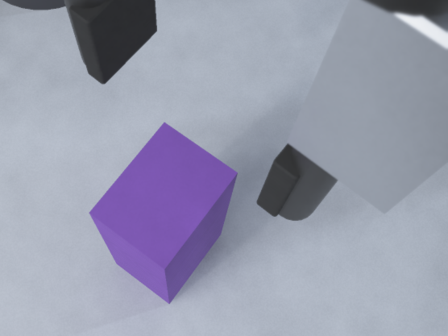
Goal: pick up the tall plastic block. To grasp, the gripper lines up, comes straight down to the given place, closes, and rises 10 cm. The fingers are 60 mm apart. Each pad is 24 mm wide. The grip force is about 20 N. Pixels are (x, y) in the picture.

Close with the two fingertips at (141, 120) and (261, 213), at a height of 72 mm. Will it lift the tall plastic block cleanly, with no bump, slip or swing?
Yes.
